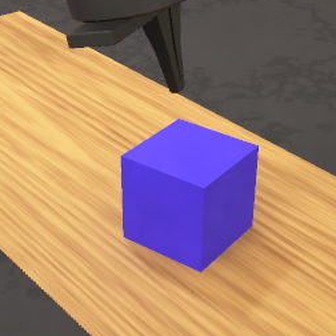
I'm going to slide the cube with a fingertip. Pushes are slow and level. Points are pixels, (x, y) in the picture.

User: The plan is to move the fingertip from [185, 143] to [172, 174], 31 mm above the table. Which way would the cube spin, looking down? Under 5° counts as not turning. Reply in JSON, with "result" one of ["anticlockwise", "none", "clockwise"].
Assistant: {"result": "anticlockwise"}
